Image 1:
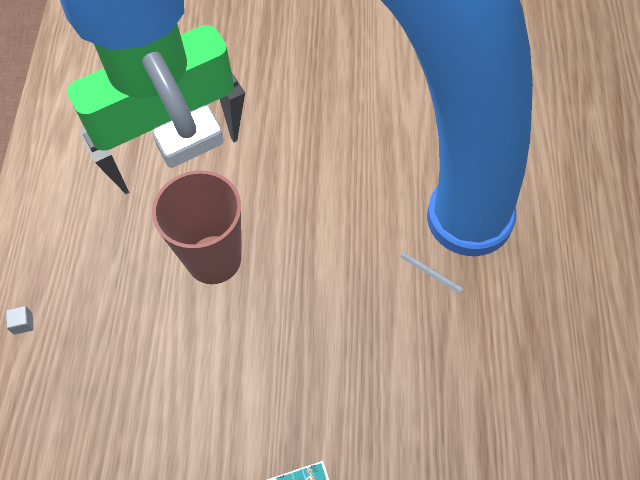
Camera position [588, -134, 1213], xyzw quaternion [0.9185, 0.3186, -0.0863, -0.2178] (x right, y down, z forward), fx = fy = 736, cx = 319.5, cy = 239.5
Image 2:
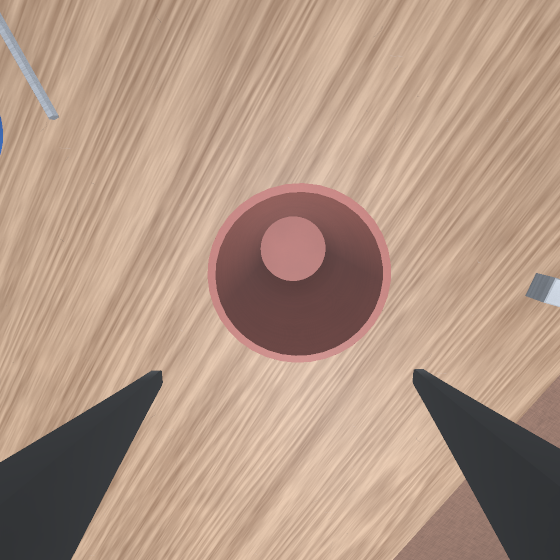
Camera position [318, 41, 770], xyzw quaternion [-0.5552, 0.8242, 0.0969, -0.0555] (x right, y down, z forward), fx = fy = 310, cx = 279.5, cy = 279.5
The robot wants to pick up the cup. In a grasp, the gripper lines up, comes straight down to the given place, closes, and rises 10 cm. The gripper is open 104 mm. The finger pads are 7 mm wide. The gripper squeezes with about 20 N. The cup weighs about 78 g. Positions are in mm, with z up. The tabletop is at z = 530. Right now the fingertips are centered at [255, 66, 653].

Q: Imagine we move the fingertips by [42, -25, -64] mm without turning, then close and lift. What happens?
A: It's held firmly, and lifts cleanly.

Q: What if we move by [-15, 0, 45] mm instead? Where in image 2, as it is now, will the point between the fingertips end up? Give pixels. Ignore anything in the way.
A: [306, 503]
